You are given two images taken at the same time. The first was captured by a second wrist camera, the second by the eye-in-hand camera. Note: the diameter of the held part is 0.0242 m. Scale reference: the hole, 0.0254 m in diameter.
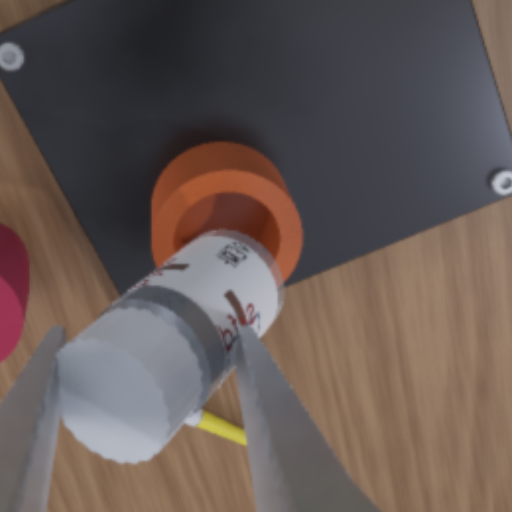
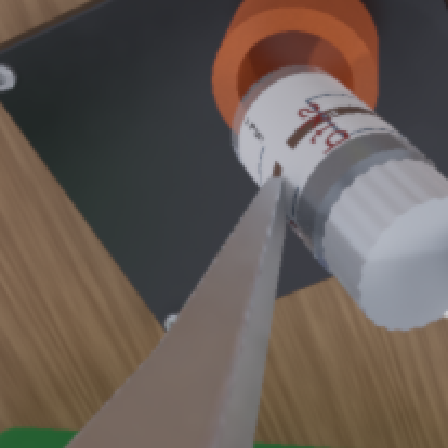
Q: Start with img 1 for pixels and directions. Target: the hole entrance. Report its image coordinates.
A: [226, 241]
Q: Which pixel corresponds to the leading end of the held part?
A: [234, 279]
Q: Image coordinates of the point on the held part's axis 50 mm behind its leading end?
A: [113, 396]
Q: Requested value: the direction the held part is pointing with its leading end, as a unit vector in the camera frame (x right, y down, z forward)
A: [0.49, -0.33, 0.81]
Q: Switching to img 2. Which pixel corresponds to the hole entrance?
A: [295, 85]
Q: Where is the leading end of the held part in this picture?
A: [286, 118]
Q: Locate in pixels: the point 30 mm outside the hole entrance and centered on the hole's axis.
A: [280, 154]
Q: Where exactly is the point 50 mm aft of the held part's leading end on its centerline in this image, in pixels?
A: [419, 257]
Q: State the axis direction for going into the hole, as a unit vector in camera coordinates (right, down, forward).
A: [0.00, -0.40, 0.92]
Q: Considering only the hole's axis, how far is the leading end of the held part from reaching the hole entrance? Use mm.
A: 17.4 mm
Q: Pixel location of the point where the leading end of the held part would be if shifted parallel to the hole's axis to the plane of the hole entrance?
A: [294, 81]
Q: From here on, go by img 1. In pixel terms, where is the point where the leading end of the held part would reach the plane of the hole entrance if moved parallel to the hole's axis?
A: [227, 245]
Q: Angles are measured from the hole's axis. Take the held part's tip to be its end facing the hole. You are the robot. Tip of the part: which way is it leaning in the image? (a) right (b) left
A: a
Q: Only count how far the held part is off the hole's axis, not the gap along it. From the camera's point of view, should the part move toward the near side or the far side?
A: Toward the near side.
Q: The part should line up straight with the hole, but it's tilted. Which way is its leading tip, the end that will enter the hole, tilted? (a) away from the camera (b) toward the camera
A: a
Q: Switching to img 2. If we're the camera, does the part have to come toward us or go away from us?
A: away from us
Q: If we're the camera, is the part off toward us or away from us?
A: toward us
